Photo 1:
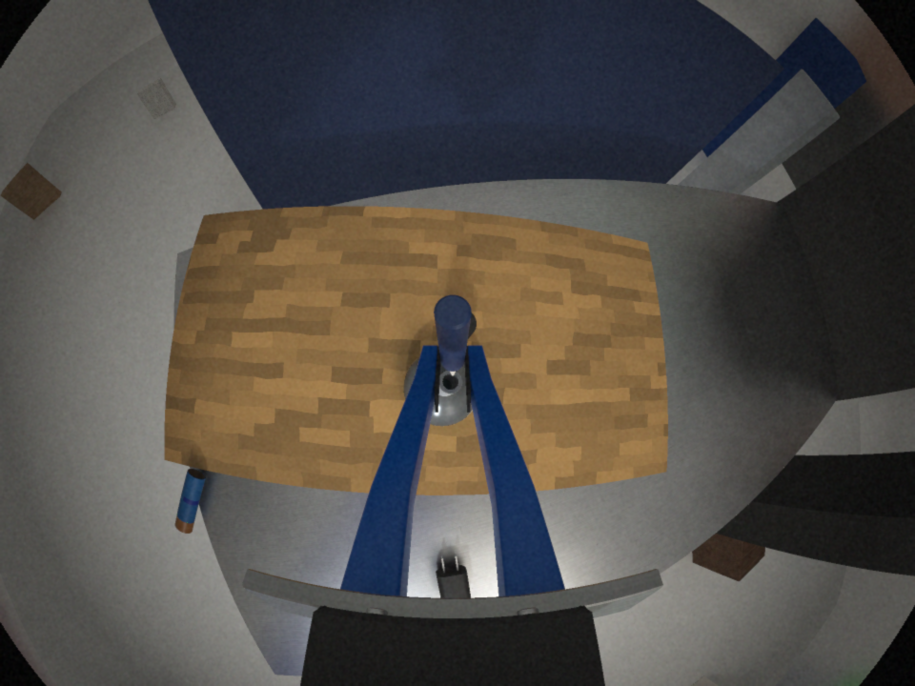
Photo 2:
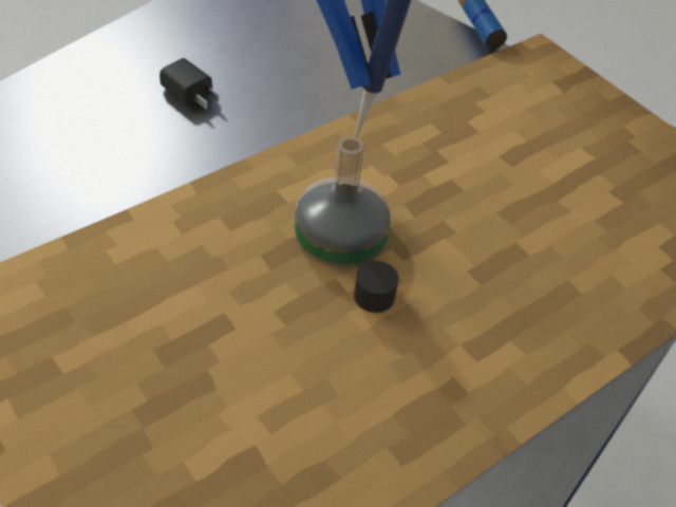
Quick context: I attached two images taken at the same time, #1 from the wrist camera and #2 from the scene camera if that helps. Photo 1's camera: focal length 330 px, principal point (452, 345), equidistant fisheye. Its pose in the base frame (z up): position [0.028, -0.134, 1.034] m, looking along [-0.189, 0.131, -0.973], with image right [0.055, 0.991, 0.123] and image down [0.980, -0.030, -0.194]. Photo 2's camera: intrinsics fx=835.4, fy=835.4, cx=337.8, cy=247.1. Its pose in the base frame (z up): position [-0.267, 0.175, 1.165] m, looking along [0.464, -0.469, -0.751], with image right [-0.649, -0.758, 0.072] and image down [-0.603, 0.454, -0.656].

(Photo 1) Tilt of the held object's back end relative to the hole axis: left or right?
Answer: Left
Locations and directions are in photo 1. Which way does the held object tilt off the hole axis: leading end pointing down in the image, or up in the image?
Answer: Down
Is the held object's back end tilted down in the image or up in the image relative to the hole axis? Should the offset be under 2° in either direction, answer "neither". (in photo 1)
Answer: Up
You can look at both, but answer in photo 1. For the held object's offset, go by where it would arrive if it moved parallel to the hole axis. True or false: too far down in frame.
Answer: False
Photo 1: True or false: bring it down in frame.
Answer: True
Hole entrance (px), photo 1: (450, 381)
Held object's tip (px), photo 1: (452, 374)
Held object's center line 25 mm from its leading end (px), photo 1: (452, 366)
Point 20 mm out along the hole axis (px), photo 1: (454, 378)
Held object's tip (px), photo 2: (355, 138)
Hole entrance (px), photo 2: (351, 144)
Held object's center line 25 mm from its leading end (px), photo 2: (365, 106)
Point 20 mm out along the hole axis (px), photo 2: (353, 120)
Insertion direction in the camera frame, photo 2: [-0.07, 0.66, 0.75]
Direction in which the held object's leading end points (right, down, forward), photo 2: [-0.22, 0.65, 0.73]
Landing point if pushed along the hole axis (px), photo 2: (354, 148)
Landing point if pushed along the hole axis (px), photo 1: (451, 375)
